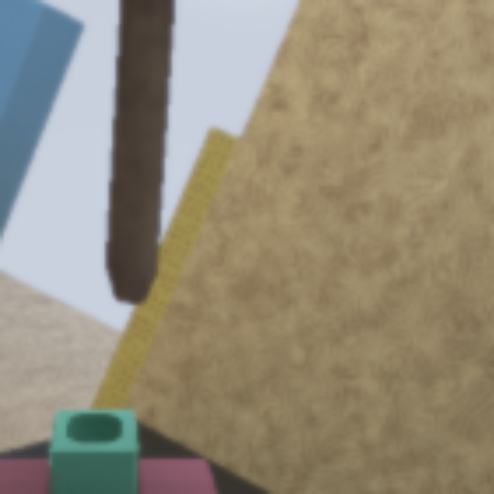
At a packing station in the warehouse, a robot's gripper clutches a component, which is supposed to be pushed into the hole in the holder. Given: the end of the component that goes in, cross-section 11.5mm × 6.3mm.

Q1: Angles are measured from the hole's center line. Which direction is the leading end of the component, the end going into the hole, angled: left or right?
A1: left

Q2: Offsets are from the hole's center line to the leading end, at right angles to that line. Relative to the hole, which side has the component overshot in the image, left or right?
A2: Right

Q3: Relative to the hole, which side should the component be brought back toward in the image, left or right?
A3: Left
